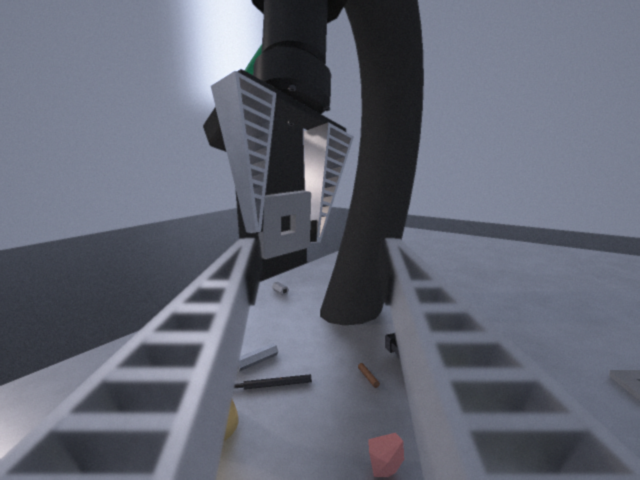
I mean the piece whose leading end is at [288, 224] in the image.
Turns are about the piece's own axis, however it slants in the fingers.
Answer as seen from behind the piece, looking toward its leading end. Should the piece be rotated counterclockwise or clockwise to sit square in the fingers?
counterclockwise
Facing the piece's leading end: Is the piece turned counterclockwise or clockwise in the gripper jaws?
counterclockwise
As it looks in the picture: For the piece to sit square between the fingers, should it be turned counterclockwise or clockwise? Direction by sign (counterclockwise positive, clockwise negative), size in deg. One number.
-18
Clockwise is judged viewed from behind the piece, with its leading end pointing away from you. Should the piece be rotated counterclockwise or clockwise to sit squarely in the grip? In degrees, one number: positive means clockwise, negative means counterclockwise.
-18
